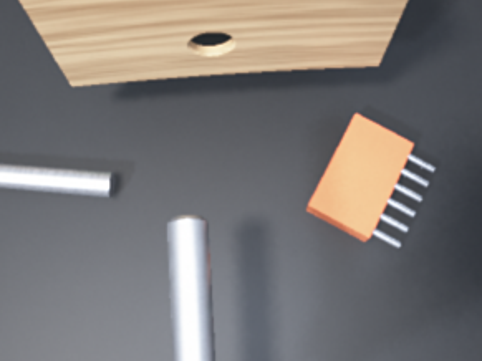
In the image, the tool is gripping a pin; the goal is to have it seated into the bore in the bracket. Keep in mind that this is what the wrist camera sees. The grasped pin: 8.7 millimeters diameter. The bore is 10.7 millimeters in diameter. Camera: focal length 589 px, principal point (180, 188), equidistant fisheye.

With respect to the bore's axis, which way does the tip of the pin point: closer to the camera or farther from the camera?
Closer

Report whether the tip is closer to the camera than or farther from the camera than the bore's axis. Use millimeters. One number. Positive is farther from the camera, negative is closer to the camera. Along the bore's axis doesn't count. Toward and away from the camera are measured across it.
-3
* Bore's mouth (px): (211, 44)
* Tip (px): (187, 217)
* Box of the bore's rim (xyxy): [189, 33, 233, 54]
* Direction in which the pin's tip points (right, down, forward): [-0.05, -0.97, 0.23]
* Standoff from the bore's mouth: 43 mm
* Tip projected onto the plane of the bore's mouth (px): (179, 40)
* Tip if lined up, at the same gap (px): (222, 218)
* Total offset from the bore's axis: 8 mm
